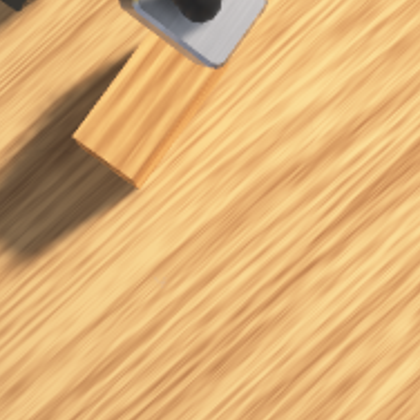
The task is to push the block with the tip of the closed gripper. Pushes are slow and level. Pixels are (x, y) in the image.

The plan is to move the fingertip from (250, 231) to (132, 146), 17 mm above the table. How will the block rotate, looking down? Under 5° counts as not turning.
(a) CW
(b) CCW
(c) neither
a
